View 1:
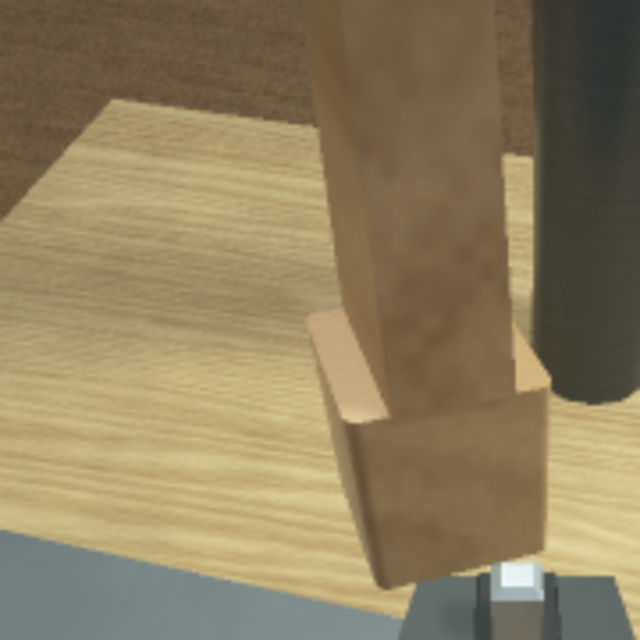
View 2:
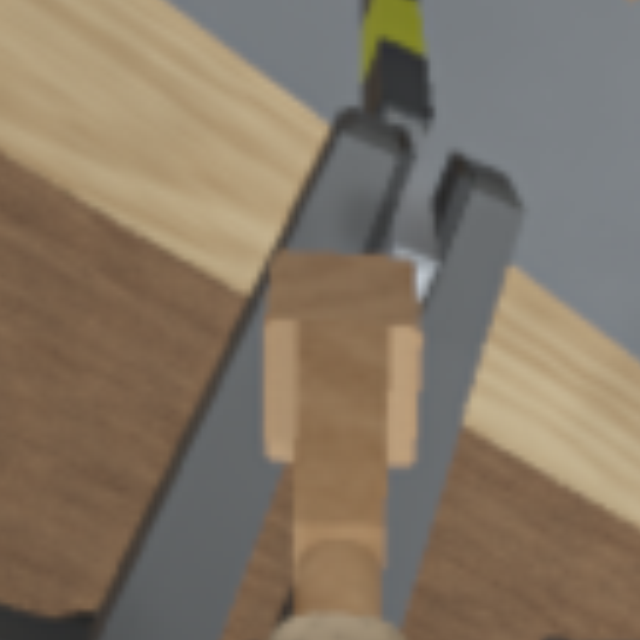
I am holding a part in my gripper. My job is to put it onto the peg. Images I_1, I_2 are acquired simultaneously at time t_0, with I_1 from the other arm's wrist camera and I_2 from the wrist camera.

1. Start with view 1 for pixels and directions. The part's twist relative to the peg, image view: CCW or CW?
CCW
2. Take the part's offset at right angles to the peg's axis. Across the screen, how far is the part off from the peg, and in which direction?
7 mm to the left
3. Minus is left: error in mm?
-7 mm
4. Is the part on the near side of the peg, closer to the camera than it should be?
Yes
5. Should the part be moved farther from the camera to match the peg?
Yes
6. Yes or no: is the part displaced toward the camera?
Yes
